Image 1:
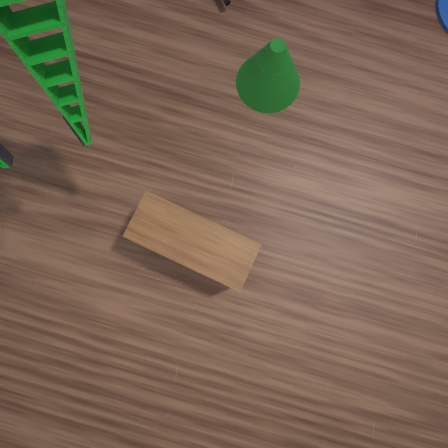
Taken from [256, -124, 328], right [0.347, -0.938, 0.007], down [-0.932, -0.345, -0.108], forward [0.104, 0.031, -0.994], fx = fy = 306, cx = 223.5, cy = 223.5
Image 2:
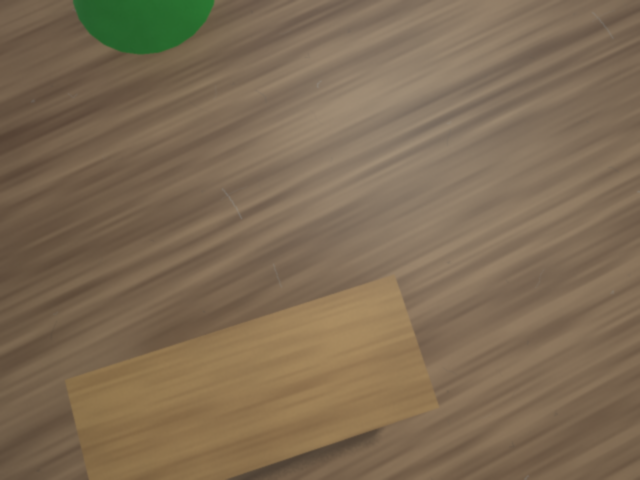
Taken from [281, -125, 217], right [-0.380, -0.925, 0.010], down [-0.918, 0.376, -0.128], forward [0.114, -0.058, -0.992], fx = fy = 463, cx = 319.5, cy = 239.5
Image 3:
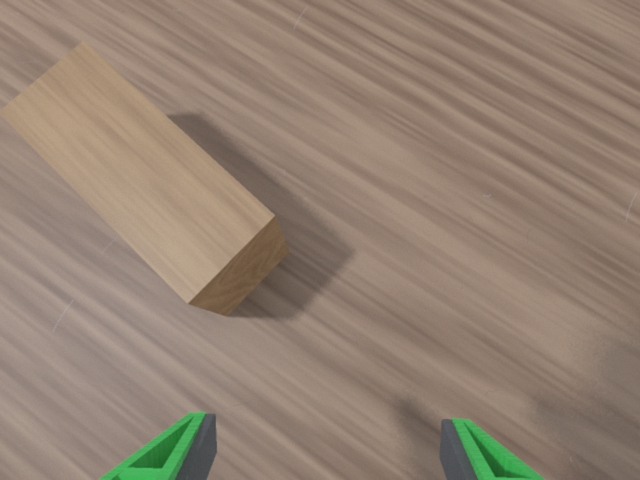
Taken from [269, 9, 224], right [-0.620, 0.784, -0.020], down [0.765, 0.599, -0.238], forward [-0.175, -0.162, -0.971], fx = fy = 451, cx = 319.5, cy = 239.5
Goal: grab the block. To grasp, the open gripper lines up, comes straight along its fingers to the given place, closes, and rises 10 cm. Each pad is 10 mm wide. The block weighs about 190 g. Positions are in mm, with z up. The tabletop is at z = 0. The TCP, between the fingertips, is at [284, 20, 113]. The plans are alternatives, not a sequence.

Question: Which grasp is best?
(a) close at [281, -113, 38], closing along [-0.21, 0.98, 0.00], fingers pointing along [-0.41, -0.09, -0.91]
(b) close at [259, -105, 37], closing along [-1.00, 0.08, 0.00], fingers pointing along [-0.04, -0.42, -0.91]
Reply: (b)

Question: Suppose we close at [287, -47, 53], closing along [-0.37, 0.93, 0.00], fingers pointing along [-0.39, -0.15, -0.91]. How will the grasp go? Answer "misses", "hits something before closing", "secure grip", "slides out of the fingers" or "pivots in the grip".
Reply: slides out of the fingers

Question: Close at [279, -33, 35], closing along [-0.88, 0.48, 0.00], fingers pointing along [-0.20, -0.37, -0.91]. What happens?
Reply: A finger catches its edge, and pushes it aside.

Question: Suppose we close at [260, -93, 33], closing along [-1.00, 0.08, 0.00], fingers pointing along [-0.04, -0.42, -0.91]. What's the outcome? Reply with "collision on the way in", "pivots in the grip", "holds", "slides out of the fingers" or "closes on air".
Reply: holds

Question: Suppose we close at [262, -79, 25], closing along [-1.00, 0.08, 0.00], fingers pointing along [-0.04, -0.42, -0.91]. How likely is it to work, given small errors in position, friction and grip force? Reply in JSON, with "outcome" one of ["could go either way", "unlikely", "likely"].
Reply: {"outcome": "likely"}

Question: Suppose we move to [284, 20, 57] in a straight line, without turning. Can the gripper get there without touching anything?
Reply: Yes.

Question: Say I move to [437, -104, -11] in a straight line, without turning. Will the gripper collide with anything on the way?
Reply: Yes

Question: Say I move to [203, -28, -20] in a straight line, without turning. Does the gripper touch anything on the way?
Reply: Yes
